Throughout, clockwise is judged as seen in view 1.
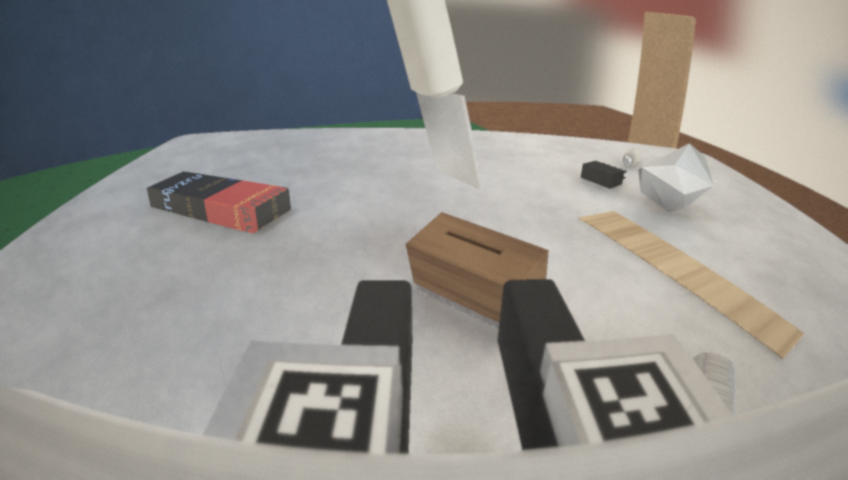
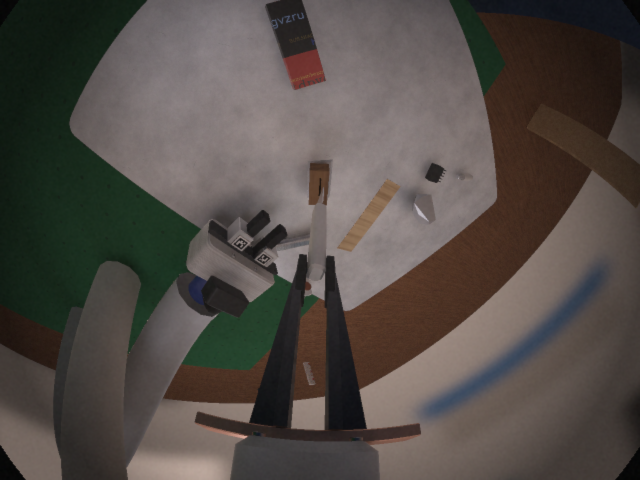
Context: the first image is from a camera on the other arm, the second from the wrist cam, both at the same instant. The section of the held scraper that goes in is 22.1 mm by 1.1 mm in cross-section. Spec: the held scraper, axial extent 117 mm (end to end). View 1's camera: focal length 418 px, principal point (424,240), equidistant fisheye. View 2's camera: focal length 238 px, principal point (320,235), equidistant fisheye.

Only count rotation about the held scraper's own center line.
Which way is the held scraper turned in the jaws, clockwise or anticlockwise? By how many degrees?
15° clockwise
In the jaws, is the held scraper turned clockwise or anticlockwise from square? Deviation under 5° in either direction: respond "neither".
Clockwise
